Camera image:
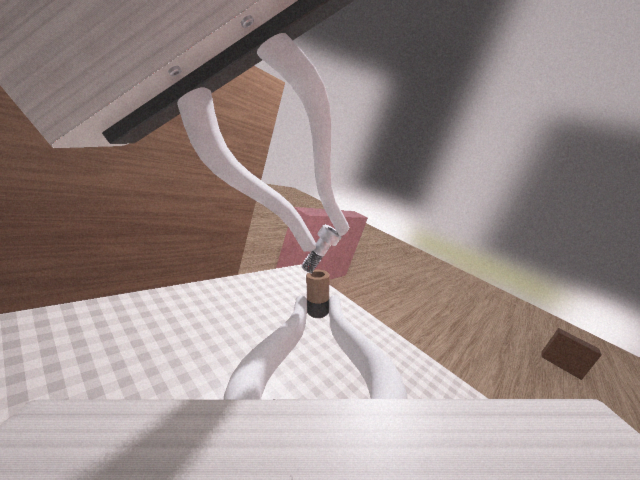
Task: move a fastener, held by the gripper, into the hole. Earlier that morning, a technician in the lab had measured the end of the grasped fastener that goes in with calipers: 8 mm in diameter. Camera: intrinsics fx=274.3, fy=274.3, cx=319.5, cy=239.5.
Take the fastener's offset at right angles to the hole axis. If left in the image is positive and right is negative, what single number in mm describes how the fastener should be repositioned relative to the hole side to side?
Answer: -7 mm
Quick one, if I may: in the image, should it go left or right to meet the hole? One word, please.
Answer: right
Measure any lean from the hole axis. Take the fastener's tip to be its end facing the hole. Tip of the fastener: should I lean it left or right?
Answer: Right.
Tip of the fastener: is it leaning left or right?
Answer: Left.
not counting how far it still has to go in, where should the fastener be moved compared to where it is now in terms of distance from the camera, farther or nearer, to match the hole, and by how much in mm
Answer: farther, 9 mm
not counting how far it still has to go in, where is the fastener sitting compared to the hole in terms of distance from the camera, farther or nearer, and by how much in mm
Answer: nearer, 9 mm
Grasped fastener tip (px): (306, 269)
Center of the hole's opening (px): (317, 274)
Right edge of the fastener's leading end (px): (312, 272)
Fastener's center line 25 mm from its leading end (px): (330, 234)
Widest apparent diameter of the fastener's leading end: 13 px
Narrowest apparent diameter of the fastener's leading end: 5 px
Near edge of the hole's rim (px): (317, 277)
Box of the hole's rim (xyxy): [310, 271, 324, 277]
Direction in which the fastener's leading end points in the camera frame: [-0.53, 0.80, 0.26]
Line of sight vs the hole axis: 63°
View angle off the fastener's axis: 68°
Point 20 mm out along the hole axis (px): (317, 244)
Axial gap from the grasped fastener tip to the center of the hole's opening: 8 mm
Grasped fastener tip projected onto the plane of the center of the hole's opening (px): (306, 281)
